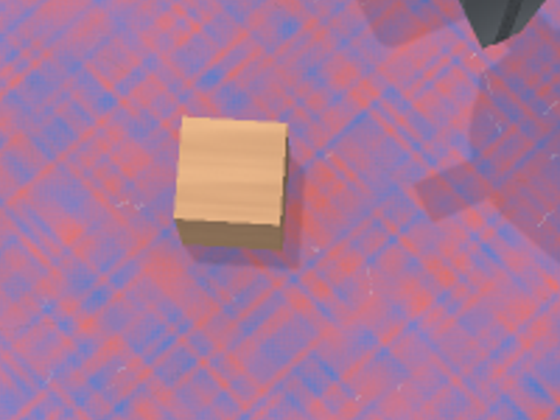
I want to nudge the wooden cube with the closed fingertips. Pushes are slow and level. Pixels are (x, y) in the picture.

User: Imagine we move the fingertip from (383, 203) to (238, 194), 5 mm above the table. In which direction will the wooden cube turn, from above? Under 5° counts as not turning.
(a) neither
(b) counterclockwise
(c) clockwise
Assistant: a
